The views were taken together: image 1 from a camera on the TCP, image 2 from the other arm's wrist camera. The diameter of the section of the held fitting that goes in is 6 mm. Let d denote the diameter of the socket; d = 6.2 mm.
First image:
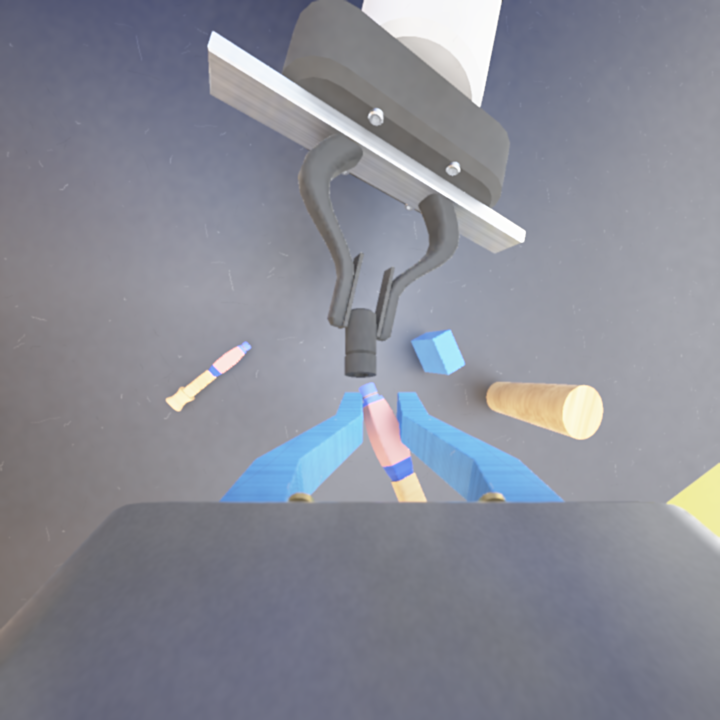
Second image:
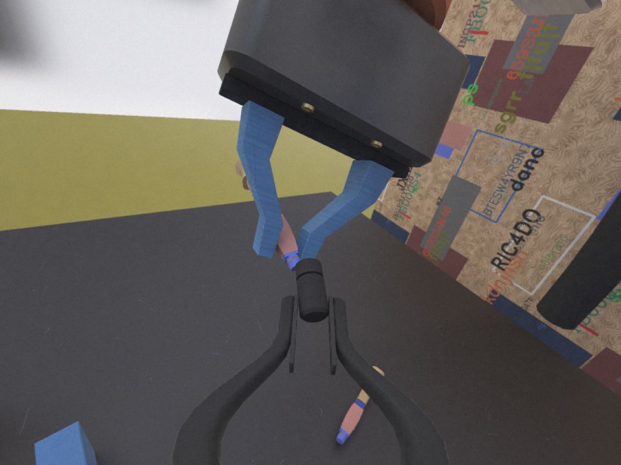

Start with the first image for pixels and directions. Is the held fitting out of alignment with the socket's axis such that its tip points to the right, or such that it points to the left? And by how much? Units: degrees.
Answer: left, 22°

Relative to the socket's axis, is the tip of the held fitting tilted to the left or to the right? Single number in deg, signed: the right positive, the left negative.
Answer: -22

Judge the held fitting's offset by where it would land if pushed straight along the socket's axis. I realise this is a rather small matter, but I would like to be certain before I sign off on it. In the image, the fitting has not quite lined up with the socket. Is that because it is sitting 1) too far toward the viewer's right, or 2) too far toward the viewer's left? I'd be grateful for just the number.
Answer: 1

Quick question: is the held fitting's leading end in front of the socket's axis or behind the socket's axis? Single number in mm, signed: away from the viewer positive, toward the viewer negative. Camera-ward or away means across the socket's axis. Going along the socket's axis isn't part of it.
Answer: 7
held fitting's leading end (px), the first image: [365, 385]
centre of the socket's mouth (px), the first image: [360, 374]
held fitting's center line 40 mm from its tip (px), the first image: [408, 489]
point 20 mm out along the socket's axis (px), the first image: [360, 431]
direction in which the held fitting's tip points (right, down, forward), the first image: [-0.37, -0.91, 0.20]
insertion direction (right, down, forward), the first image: [0.00, -0.97, 0.23]
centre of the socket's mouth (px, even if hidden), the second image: [308, 266]
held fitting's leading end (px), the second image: [296, 267]
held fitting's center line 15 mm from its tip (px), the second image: [284, 241]
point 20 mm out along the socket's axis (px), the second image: [303, 232]
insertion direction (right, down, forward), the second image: [0.11, 0.74, -0.67]
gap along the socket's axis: 3 mm
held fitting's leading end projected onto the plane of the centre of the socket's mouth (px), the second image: [297, 273]
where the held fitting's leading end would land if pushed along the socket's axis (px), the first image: [365, 378]
